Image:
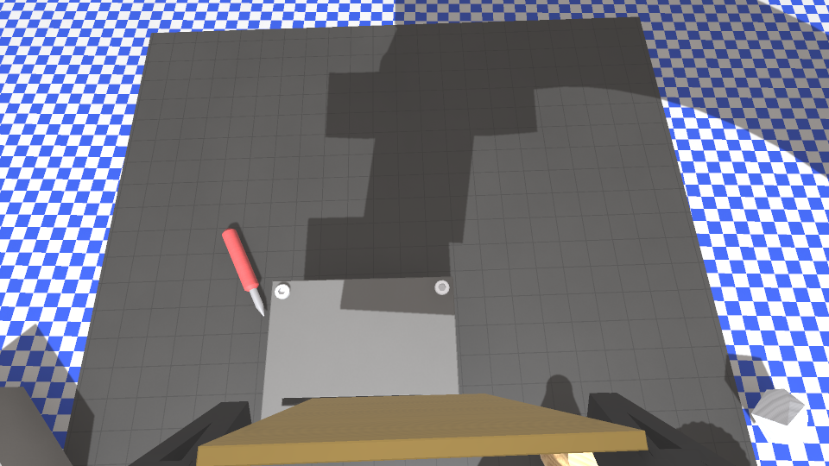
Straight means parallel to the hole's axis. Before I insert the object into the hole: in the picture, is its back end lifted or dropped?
Dropped
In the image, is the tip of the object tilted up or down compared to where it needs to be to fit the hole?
up
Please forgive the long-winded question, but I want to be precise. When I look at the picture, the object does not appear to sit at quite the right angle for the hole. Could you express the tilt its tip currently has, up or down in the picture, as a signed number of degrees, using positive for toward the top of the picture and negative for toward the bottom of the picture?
+1.8°
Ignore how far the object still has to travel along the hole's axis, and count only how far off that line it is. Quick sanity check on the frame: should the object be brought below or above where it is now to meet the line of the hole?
Below
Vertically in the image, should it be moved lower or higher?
Lower
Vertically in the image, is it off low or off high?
High
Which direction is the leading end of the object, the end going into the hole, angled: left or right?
left
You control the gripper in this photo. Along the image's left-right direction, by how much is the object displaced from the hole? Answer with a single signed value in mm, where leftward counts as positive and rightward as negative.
-22 mm
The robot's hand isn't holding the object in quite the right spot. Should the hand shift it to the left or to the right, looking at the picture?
It should shift it to the left.
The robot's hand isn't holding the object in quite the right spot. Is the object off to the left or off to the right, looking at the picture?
It's off to the right.
